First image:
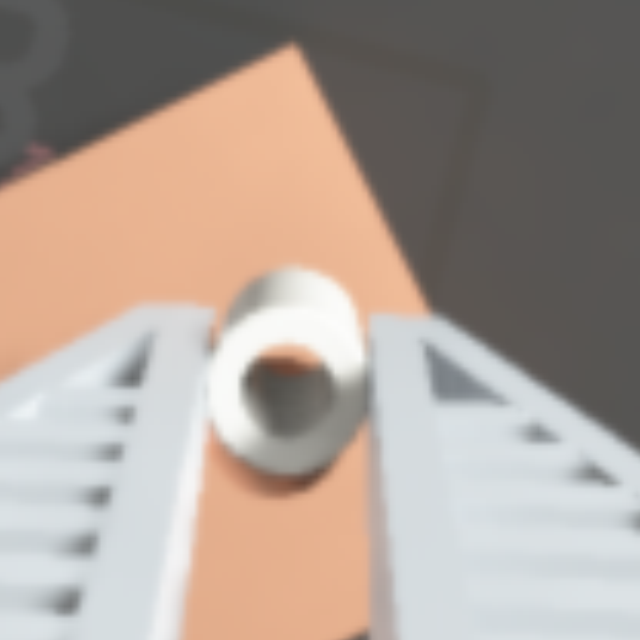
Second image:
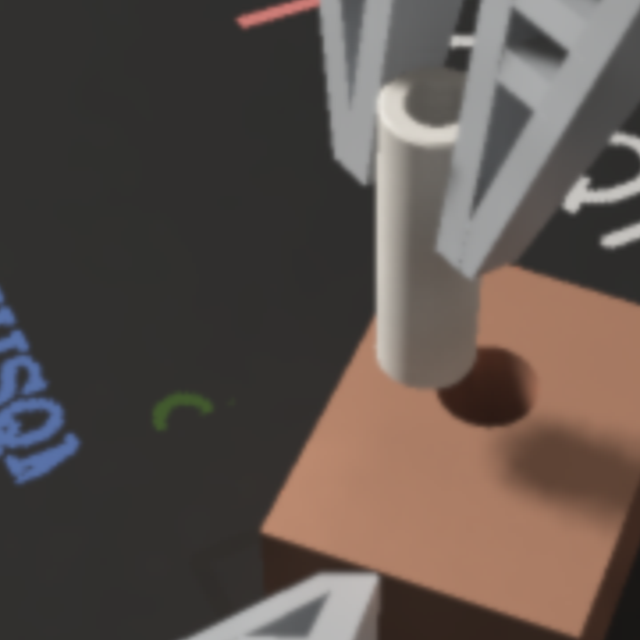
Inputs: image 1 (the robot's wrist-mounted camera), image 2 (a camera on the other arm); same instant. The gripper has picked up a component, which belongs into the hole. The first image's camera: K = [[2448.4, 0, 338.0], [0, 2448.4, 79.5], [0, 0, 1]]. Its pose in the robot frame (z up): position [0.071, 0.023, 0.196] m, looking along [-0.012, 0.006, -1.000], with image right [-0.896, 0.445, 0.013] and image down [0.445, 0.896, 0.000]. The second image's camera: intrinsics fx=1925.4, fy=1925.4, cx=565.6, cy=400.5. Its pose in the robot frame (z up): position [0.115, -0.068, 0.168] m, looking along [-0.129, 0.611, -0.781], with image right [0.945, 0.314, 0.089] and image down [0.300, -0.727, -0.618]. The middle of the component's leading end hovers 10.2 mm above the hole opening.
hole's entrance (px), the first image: (275, 427)
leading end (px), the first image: (290, 336)
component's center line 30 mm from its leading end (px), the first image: (287, 390)
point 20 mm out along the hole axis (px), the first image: (271, 472)
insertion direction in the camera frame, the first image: [-0.01, 0.00, 1.00]
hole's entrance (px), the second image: (487, 386)
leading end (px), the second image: (426, 350)
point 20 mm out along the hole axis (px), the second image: (500, 244)
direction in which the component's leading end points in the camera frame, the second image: [-0.08, 0.61, 0.78]
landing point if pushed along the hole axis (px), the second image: (422, 419)
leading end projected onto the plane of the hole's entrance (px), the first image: (291, 321)

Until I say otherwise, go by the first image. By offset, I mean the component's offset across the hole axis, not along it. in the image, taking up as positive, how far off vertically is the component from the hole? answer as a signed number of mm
+7.4 mm

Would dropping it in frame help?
Yes

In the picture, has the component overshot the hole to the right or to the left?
It has overshot to the right.

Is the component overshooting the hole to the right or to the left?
right

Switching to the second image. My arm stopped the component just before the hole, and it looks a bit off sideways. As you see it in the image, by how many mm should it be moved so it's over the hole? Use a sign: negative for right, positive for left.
-6.0 mm

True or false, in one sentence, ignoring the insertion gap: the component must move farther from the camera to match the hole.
True, it must move farther from the camera.

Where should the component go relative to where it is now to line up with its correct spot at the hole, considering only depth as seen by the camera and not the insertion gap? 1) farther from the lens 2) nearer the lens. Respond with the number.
1
